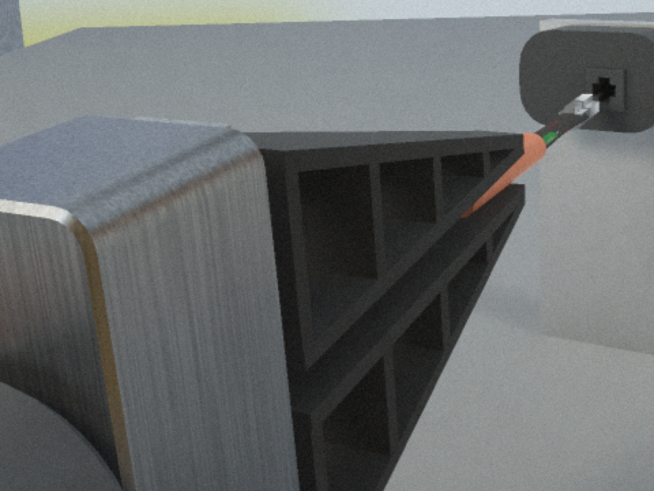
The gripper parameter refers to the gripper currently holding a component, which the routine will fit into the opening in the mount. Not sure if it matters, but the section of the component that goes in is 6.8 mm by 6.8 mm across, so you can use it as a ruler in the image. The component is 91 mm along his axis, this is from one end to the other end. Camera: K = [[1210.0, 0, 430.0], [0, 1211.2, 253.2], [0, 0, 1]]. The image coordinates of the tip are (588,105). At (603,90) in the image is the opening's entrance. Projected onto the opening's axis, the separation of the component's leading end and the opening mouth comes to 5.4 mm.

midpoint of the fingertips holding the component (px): (503,167)
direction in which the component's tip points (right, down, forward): [0.44, -0.35, 0.83]
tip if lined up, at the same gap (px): (596,93)
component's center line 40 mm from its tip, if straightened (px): (524,127)
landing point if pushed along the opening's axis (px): (596,102)
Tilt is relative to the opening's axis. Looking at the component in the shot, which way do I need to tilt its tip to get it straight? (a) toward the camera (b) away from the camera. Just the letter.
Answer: a
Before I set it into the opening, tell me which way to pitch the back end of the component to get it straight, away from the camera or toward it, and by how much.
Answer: Away from the camera by 3°
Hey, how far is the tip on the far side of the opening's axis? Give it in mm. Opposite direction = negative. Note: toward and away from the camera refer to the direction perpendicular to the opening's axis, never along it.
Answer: 3.6
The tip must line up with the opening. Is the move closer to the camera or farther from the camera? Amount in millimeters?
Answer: closer, 3.6 mm
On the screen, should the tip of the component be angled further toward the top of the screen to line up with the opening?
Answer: No
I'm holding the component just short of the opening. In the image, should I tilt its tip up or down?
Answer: Down
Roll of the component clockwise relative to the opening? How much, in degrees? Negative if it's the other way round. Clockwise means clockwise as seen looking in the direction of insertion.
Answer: 1
